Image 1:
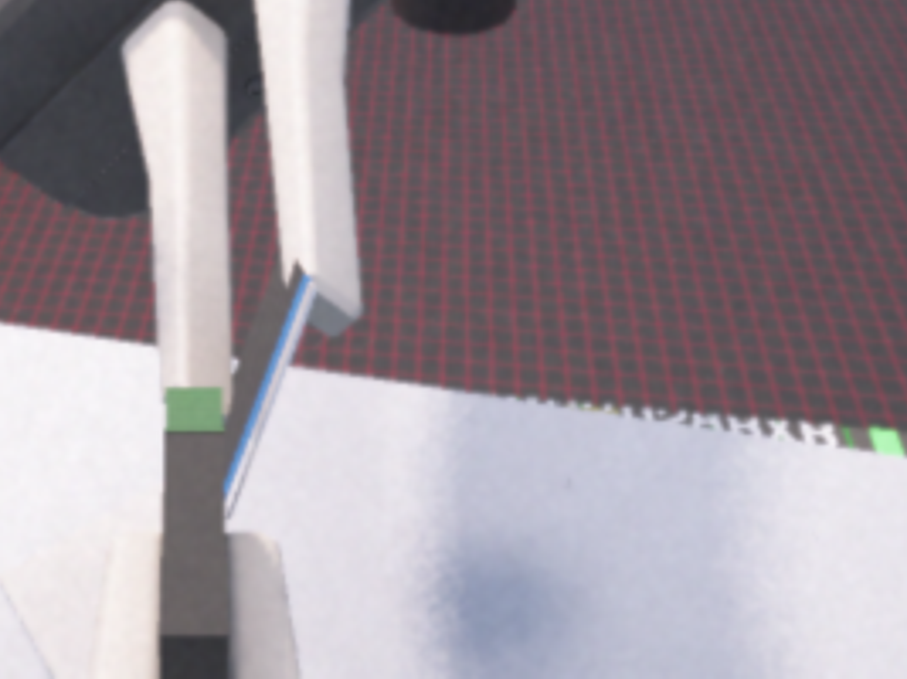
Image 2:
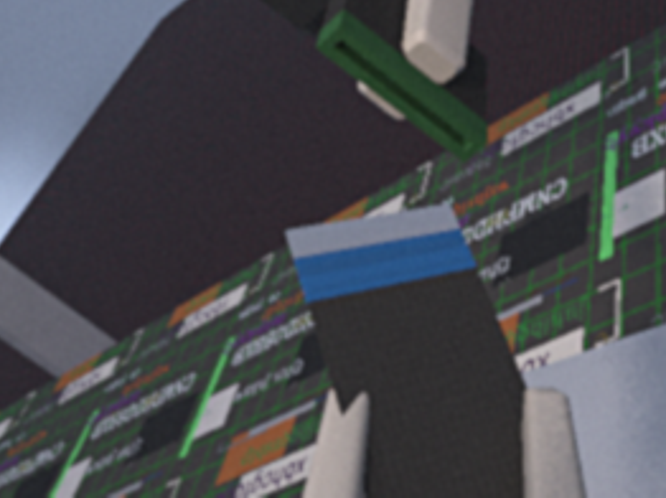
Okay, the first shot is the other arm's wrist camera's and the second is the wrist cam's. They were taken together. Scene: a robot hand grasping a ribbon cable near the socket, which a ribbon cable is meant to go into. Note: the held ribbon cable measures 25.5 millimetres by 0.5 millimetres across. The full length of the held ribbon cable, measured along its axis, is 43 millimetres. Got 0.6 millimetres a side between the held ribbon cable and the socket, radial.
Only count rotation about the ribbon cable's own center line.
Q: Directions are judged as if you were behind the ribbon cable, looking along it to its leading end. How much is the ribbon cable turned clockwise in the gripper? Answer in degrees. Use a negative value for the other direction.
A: 25
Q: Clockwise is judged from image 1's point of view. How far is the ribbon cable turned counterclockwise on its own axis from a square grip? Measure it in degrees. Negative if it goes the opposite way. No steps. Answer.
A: 25
